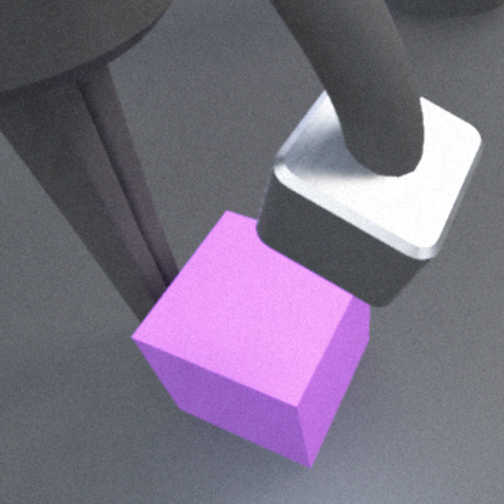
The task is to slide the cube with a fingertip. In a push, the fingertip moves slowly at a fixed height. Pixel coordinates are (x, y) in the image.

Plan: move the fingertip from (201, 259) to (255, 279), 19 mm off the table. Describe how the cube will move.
It slides, and turns clockwise by about 15° (seen from above).
